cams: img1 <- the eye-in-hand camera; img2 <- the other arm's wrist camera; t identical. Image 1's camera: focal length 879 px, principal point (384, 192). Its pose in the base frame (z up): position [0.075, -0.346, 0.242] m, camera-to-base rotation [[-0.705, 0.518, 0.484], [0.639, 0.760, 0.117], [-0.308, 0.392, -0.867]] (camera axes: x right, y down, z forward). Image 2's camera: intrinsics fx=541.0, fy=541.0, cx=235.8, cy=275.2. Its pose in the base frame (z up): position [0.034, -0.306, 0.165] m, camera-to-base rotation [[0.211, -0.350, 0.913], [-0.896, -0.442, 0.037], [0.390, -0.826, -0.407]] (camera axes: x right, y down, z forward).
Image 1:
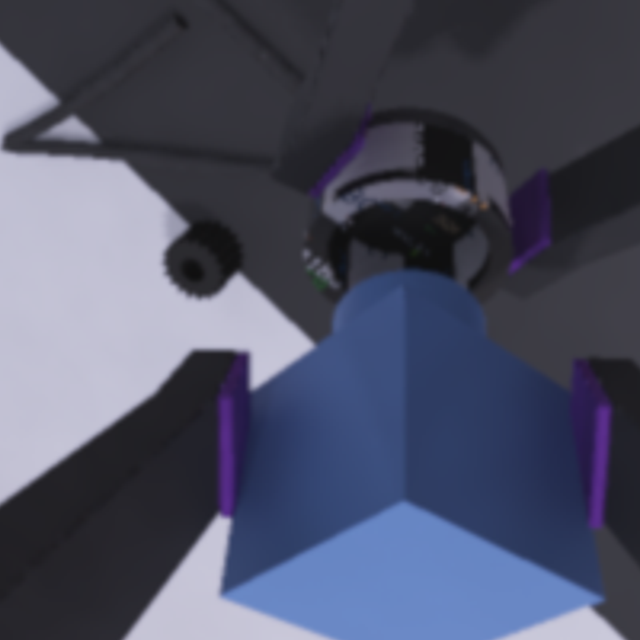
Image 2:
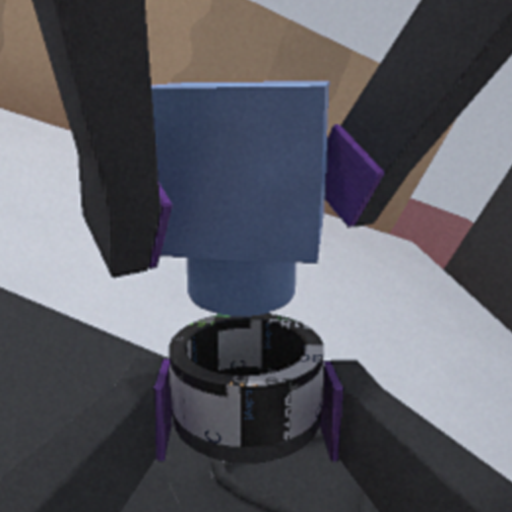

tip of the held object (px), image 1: (408, 318)
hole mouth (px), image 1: (408, 258)
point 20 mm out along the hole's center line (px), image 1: (408, 336)
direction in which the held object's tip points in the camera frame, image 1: [0.02, -0.67, 0.74]
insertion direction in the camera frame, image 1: [0.02, -0.67, 0.74]
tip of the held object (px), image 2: (241, 294)
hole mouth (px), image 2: (246, 343)
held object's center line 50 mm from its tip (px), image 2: (239, 100)
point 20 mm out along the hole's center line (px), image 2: (245, 276)
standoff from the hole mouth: 0.014 m
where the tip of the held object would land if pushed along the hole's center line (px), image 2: (242, 341)
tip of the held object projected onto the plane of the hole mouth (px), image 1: (408, 265)

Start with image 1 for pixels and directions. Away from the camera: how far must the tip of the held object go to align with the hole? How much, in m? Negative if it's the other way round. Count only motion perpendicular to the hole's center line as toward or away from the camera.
-0.002

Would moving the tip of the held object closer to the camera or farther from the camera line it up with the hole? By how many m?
closer, 0.002 m

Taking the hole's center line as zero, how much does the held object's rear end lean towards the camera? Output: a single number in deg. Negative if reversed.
0

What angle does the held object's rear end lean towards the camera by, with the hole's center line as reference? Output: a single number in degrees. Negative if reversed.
0

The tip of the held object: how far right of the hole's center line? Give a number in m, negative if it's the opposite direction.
0.000
